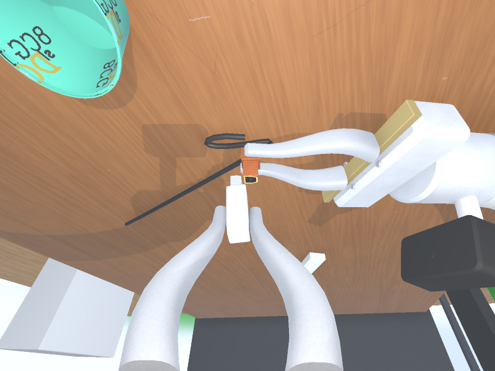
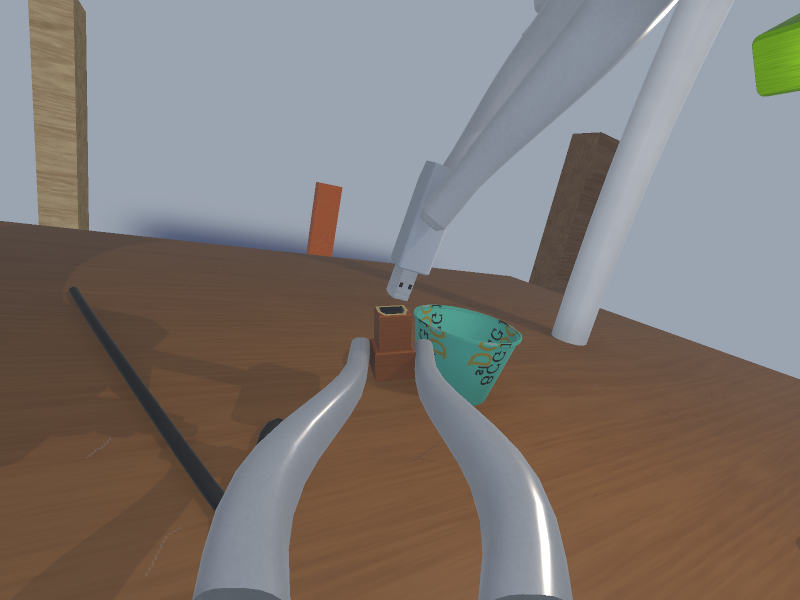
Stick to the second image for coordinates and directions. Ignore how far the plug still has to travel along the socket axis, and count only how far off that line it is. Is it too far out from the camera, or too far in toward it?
Too far out from the camera, 10.5 mm.

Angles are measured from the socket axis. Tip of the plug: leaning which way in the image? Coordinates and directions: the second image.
Left

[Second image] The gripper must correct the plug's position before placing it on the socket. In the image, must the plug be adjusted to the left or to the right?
To the left

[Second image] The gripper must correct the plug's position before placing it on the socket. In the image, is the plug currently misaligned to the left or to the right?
To the right

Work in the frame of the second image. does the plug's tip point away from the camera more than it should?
yes

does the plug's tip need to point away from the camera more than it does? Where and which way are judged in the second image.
no

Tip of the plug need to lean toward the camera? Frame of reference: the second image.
Yes
